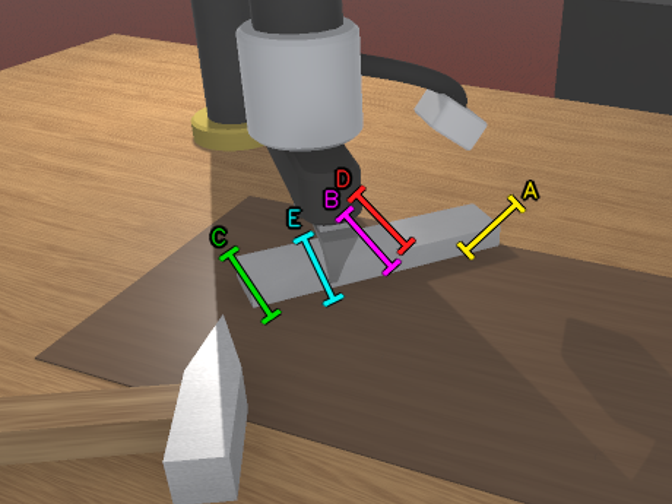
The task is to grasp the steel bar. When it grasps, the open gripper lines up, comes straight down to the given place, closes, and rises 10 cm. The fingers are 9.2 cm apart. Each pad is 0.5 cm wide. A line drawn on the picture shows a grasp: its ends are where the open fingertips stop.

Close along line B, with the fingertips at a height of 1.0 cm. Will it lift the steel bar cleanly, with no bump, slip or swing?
Yes.
